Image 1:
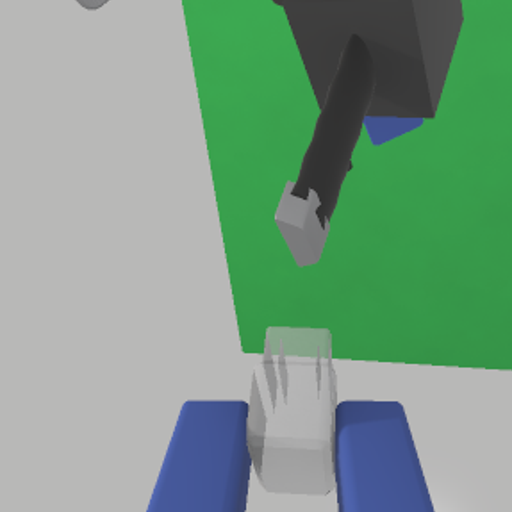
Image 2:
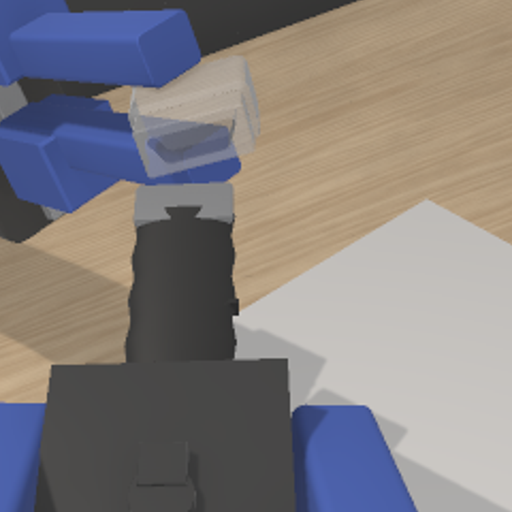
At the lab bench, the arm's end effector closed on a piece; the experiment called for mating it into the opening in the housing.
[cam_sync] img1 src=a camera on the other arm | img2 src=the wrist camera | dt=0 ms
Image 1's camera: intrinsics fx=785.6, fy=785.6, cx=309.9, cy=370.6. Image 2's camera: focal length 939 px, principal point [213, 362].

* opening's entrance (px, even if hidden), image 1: [302, 357]
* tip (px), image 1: [298, 245]
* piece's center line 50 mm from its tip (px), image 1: [360, 68]
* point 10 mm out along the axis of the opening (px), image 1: [306, 314]
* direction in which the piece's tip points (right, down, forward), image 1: [-0.29, 0.89, -0.36]
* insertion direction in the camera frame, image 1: [-0.08, 0.89, -0.45]
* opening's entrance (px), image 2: [194, 142]
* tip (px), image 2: [185, 194]
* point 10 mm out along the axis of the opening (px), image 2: [193, 165]
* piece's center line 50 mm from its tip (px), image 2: [178, 409]
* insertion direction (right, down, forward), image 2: [0.00, -0.64, 0.76]
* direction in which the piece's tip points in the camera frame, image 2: [0.01, -0.80, 0.60]
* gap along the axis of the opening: 27 mm
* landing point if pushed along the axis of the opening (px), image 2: [188, 131]
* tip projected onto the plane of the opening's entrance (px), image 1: [287, 355]
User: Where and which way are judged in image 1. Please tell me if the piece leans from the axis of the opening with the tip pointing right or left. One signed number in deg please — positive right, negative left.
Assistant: -12
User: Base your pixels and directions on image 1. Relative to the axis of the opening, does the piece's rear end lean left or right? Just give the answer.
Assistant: right
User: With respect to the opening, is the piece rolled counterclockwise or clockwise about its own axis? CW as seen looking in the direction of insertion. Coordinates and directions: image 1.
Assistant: clockwise
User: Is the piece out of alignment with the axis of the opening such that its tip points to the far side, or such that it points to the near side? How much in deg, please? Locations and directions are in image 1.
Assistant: far side, 5°
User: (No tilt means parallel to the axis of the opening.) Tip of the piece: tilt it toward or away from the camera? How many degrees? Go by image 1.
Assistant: Toward, 5°
